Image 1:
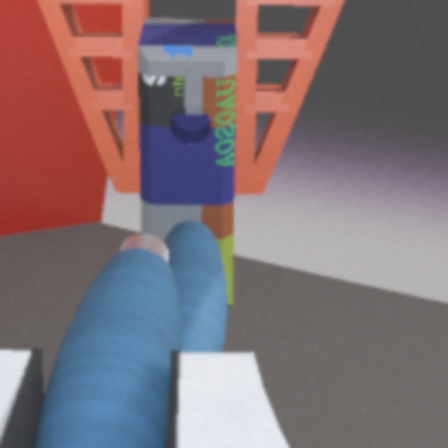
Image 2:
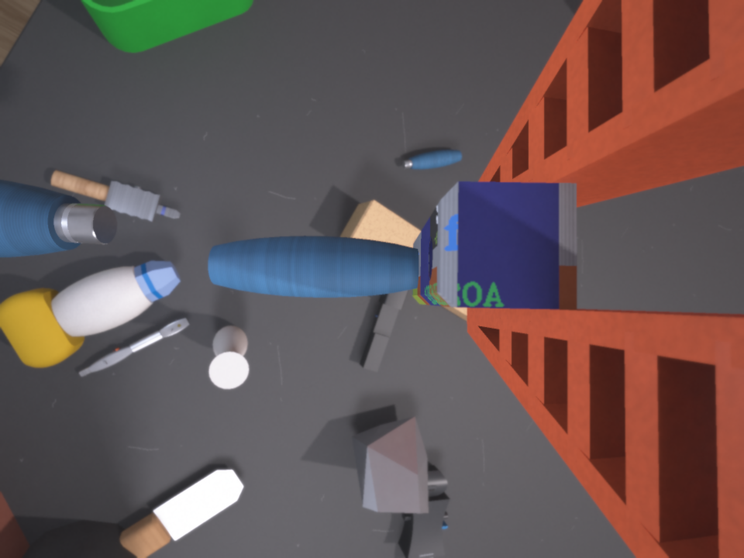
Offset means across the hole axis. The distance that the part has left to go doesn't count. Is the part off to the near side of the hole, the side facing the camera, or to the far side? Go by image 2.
near
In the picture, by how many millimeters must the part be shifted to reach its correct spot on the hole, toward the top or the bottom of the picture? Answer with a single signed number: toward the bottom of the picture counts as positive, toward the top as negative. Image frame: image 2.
+4 mm
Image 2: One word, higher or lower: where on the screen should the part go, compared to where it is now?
lower
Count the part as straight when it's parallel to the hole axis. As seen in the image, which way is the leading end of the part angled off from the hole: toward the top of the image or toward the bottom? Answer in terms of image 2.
bottom
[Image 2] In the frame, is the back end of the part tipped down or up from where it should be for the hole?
up
